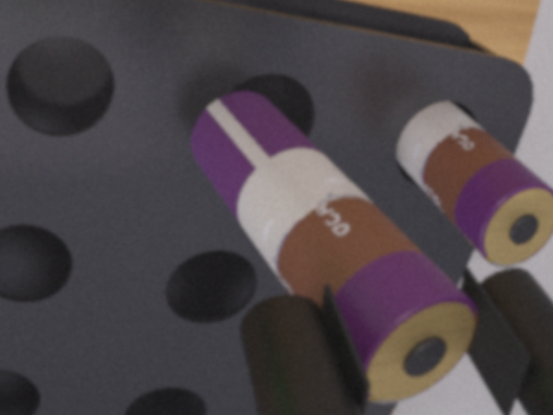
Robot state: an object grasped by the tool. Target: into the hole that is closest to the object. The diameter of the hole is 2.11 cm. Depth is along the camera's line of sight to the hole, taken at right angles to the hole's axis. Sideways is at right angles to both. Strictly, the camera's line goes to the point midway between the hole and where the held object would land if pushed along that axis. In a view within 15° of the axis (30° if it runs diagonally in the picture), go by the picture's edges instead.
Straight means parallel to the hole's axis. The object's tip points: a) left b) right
a
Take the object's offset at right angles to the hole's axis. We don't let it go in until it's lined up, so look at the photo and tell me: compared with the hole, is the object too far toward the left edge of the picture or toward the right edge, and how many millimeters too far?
Toward the left edge, 6.6 mm
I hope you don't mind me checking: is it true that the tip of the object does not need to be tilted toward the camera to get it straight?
Yes
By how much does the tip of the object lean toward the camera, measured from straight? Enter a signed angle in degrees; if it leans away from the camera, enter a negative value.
6.5°
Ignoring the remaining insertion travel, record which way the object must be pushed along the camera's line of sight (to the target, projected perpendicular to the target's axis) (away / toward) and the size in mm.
Away, 5.1 mm
